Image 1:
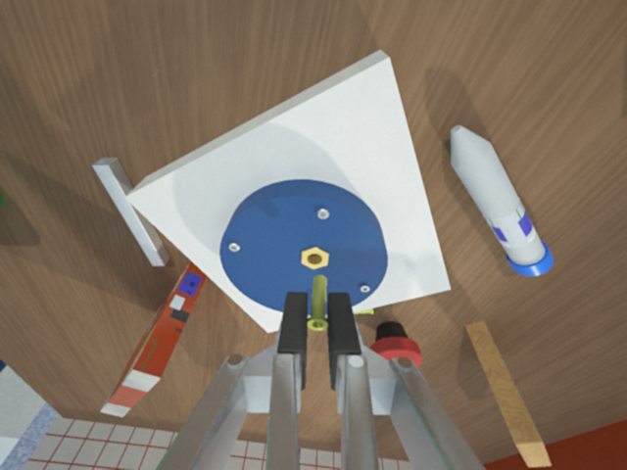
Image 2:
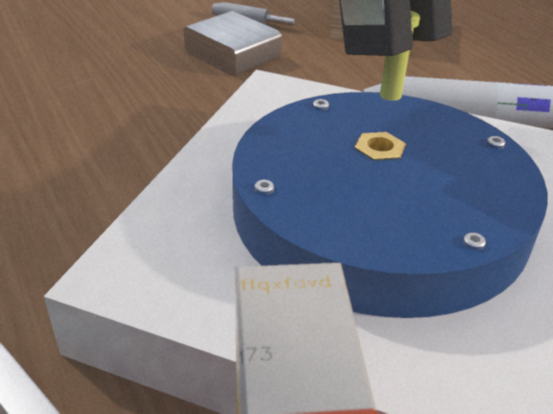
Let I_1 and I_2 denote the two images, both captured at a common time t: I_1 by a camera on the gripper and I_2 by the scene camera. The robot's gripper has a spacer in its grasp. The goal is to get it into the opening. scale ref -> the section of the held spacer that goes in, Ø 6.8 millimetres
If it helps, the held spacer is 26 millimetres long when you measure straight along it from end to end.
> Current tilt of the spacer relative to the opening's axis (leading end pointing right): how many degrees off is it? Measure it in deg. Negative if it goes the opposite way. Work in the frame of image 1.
1

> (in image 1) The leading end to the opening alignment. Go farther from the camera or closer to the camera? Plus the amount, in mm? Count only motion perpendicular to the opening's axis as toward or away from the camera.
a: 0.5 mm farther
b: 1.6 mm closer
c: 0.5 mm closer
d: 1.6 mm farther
d

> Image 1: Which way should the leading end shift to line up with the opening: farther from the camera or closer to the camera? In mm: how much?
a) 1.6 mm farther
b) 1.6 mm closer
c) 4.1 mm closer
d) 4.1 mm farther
a

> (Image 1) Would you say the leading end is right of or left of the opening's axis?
right

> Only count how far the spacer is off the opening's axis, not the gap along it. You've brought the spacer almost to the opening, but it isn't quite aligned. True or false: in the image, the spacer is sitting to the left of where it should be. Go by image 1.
False
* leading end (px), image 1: [319, 279]
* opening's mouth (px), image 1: [314, 259]
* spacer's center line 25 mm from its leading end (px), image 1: [317, 322]
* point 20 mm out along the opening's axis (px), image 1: [312, 287]
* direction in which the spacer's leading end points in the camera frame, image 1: [0.06, -0.66, 0.75]
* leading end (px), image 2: [390, 95]
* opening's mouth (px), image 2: [380, 144]
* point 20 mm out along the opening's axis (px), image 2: [389, 89]
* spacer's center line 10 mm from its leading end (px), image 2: [395, 66]
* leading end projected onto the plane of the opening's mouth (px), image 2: [383, 138]
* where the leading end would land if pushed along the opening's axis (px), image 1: [320, 257]

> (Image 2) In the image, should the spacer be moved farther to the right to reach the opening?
No

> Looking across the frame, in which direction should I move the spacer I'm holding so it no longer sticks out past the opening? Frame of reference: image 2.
To the left.
